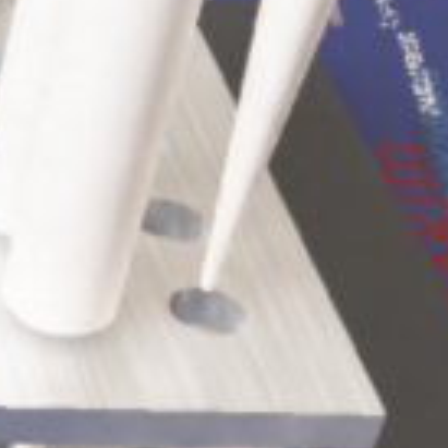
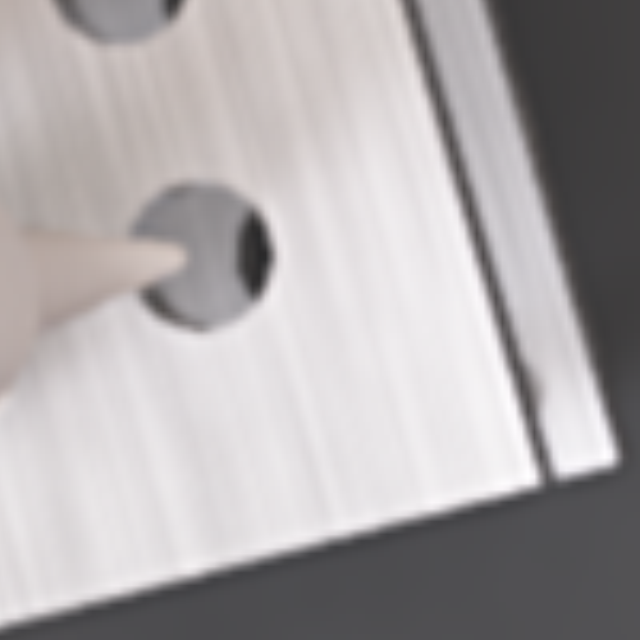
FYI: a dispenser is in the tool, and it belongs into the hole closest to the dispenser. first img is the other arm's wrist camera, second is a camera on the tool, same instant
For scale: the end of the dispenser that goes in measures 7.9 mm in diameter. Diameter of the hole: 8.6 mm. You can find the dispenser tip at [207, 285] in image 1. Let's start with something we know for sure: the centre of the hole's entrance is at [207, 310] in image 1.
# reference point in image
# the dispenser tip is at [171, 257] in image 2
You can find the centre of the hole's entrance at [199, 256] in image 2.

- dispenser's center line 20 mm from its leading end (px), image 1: [255, 135]
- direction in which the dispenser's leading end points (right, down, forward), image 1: [-0.09, 0.74, 0.67]
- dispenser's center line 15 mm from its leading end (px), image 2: [94, 270]
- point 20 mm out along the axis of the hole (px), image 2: [97, 257]
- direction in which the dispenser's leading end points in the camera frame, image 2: [0.39, -0.02, 0.92]
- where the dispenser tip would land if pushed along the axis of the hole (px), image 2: [186, 257]
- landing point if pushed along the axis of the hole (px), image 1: [200, 309]
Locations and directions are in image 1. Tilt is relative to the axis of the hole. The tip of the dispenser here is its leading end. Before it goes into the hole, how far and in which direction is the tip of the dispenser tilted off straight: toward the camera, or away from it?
2° away from the camera
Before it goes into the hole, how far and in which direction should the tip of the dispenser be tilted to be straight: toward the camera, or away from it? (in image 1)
2° toward the camera
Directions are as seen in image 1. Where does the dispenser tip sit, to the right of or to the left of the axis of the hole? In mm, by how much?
1 mm left
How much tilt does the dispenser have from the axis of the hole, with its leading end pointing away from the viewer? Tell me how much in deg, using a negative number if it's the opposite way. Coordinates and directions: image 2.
0
